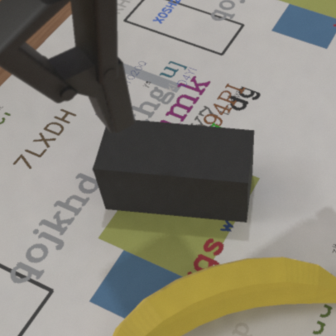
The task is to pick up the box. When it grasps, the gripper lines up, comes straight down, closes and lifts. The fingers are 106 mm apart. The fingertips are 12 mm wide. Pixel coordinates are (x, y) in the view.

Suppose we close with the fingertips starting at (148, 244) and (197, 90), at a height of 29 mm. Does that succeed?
Yes
